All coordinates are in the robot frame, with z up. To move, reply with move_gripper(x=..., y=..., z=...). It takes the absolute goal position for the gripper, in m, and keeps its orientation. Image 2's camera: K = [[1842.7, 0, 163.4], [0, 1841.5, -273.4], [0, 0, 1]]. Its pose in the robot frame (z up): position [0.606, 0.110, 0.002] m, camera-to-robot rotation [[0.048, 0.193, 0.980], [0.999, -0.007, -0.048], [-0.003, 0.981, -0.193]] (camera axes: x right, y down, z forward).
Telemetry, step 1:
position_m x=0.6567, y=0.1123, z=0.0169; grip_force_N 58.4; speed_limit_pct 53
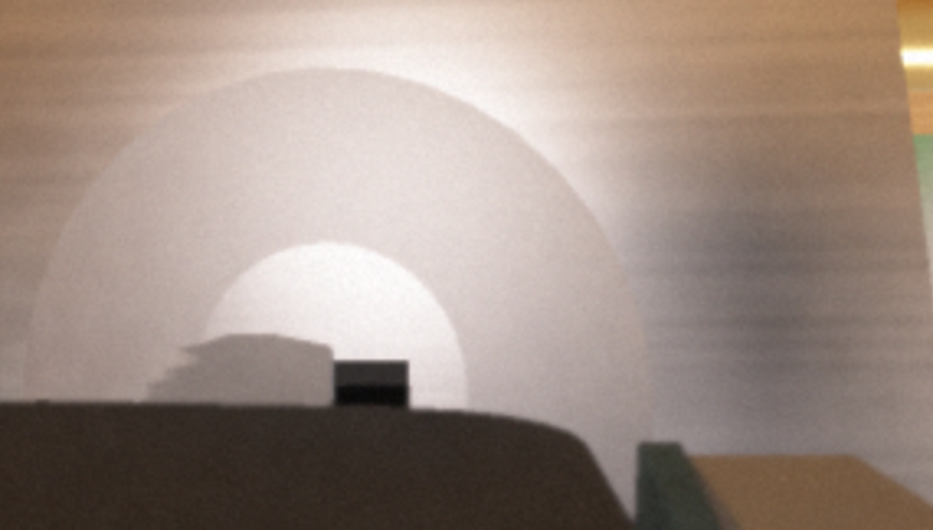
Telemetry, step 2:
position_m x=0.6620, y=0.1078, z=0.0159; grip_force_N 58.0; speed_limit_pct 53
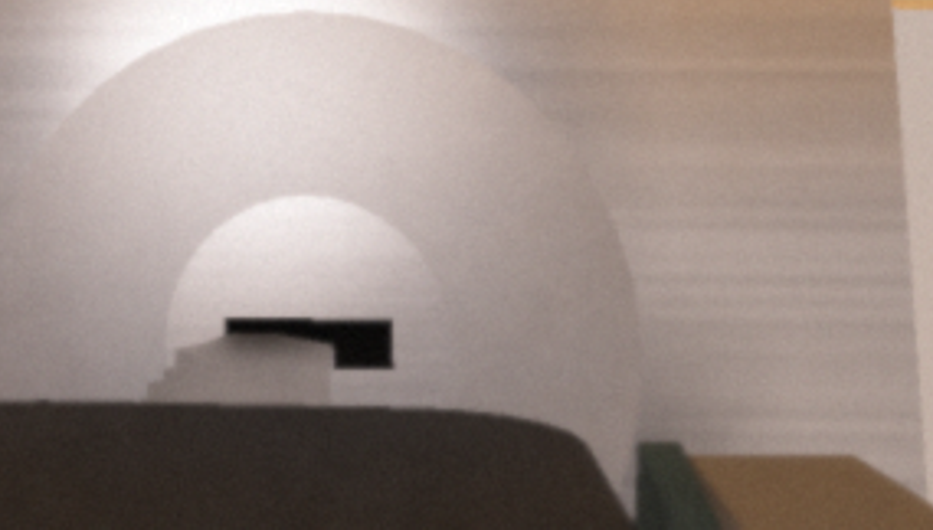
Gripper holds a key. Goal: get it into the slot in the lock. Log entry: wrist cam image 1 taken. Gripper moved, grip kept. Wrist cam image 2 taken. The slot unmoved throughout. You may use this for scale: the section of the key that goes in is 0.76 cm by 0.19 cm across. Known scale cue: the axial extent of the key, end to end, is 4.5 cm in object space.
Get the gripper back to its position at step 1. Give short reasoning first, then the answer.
Now at x=0.6620, y=0.1078, z=0.0159
Move by x=-0.0053, y=0.0045, z=0.0010
x: 0.6620 - 0.0053 = 0.6567
y: 0.1078 + 0.0045 = 0.1123
z: 0.0159 + 0.0010 = 0.0169
Answer: move_gripper(x=0.6567, y=0.1123, z=0.0169)
